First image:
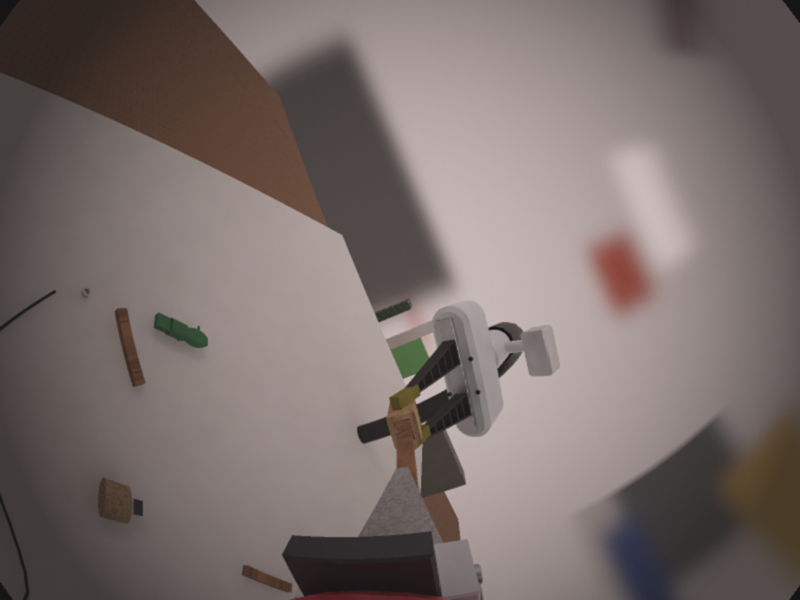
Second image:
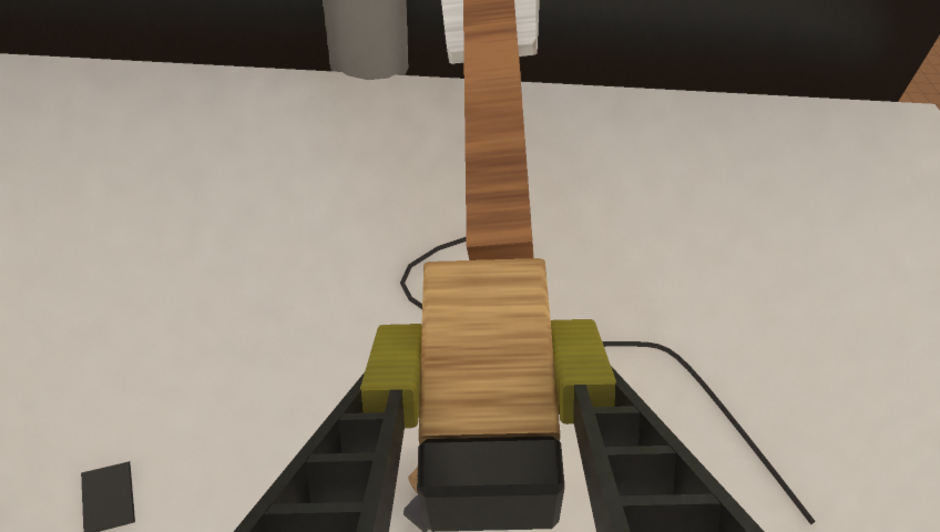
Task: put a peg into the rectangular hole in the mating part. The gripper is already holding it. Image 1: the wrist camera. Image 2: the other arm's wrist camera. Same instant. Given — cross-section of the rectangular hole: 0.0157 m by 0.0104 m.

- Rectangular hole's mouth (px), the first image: (404, 431)
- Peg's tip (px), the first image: (405, 430)
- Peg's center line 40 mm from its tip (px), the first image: (406, 459)
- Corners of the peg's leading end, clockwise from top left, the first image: (396, 421), (410, 419), (413, 438), (400, 440)
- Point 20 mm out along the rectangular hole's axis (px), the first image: (404, 444)
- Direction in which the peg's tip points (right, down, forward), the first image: [-0.01, 0.01, 1.00]
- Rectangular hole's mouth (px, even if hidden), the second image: (485, 288)
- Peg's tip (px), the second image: (500, 256)
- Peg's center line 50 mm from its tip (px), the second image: (493, 94)
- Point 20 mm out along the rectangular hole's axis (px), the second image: (483, 215)
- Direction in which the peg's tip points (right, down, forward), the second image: [0.01, 0.82, -0.58]
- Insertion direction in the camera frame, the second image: [0.01, 0.80, -0.60]
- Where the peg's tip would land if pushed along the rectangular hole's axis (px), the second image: (502, 283)
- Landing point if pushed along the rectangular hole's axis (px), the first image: (405, 426)
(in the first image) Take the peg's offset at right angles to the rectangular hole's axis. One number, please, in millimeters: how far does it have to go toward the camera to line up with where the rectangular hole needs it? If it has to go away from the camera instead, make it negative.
-4 mm
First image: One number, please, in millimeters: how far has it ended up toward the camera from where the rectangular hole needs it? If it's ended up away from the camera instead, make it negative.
+4 mm
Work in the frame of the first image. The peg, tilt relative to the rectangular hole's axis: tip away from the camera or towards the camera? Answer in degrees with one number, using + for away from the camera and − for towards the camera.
1
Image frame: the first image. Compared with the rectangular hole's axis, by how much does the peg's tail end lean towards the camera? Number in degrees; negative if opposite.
1
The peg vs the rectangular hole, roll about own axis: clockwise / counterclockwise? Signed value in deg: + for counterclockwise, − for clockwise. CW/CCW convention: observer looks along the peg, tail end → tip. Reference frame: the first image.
-5
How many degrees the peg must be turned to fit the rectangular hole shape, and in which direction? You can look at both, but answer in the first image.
5° counterclockwise
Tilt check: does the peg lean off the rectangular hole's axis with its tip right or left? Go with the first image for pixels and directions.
Left
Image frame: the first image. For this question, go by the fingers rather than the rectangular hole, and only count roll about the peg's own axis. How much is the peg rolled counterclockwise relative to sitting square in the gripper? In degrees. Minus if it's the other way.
0
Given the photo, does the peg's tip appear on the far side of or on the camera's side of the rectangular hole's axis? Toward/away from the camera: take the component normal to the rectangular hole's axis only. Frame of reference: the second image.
Camera's side
